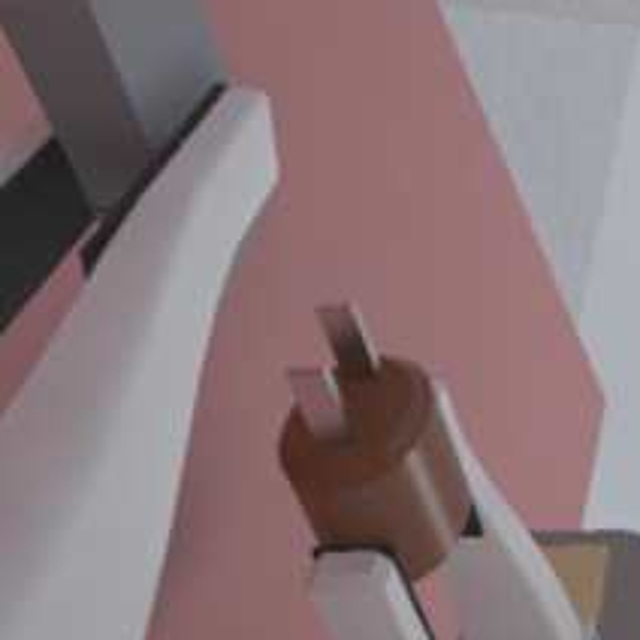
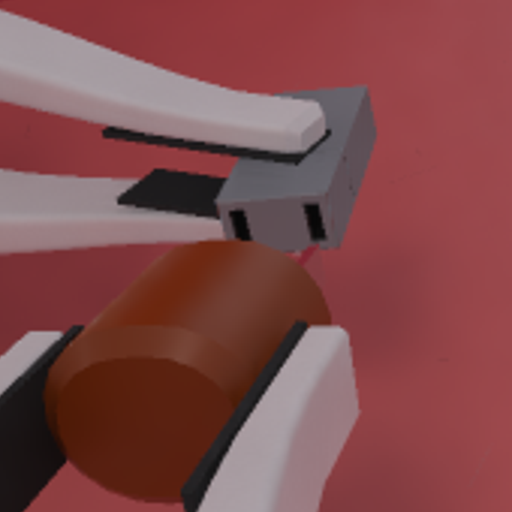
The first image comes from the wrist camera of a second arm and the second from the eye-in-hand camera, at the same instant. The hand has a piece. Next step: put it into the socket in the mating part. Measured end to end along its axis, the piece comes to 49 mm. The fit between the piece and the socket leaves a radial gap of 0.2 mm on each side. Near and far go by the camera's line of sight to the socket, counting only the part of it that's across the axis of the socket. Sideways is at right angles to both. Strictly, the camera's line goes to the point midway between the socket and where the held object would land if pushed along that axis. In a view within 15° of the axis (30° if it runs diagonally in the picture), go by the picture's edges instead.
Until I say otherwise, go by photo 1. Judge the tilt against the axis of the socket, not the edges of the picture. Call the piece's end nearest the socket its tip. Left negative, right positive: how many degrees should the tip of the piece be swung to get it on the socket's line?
2°
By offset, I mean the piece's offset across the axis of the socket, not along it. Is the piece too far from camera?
Yes
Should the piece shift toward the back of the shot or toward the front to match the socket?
Toward the front
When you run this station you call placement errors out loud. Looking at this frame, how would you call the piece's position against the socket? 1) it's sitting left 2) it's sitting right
2
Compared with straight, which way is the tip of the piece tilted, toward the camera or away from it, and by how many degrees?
Away from the camera, 8°
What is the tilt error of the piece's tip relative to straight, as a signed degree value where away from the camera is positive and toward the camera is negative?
+8°
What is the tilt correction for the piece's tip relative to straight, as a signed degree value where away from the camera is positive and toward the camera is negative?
-8°
